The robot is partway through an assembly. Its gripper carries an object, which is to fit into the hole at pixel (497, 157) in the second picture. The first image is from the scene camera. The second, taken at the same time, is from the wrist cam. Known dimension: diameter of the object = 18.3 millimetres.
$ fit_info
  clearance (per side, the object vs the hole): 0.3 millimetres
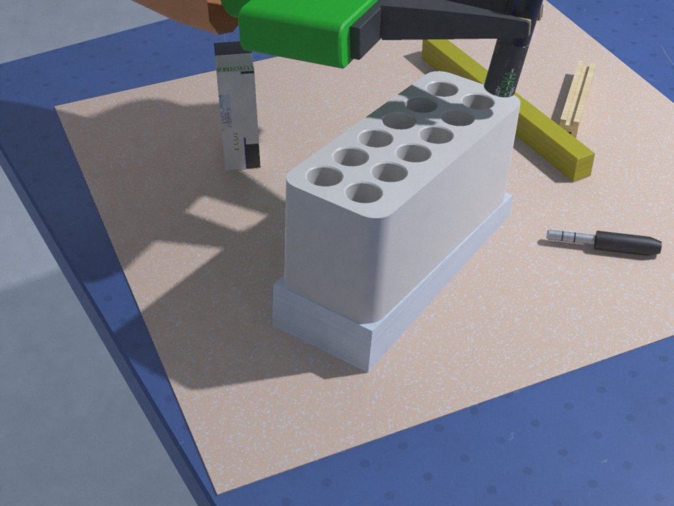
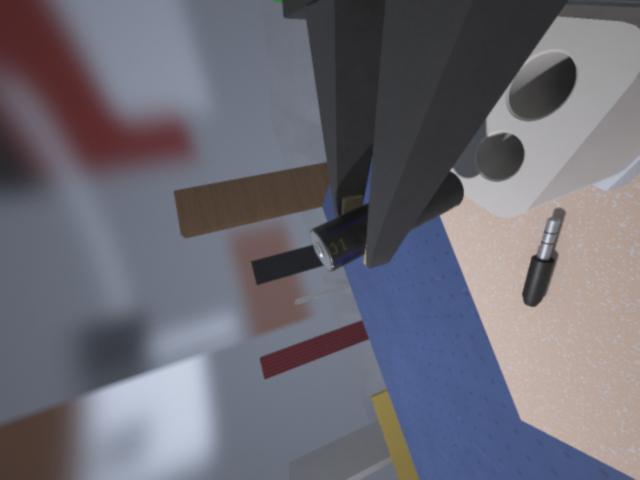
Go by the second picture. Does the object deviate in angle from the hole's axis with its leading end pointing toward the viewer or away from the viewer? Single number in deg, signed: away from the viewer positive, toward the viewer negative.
-2
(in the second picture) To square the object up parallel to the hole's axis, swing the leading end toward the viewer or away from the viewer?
away
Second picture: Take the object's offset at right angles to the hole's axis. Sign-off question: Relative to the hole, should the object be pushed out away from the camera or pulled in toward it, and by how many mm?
In toward the camera, 14 mm
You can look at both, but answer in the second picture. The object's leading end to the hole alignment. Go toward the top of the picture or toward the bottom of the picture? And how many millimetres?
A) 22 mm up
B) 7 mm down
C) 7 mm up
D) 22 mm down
C
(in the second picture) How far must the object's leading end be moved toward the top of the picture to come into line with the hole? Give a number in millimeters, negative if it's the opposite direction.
+7
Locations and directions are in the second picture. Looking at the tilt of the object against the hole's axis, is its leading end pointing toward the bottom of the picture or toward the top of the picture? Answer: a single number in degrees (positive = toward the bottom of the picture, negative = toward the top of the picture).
-7
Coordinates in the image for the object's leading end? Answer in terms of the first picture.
(499, 89)
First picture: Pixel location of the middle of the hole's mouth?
(477, 101)
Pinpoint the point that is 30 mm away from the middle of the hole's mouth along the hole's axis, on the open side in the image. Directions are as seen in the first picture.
(484, 55)
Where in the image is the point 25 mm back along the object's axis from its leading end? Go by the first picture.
(510, 50)
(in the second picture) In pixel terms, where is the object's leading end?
(446, 189)
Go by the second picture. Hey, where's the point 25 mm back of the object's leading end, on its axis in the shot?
(402, 210)
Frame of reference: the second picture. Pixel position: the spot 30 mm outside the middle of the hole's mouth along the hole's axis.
(441, 173)
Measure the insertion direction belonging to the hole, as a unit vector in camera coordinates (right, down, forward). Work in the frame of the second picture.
[0.91, -0.31, 0.28]
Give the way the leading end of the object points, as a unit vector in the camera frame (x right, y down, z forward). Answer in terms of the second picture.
[0.87, -0.42, 0.24]
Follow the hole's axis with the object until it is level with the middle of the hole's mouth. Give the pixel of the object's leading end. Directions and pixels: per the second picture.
(470, 181)
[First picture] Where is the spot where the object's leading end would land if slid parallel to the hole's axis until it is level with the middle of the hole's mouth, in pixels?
(495, 112)
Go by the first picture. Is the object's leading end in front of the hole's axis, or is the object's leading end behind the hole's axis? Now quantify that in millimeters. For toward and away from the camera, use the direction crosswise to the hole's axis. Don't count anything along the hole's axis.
in front, 11 mm
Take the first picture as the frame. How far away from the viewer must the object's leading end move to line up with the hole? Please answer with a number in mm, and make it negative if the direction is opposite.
+11
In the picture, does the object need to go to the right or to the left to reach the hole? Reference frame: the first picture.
It needs to go to the left.
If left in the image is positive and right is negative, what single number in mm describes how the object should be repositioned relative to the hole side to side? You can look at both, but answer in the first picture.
+11 mm
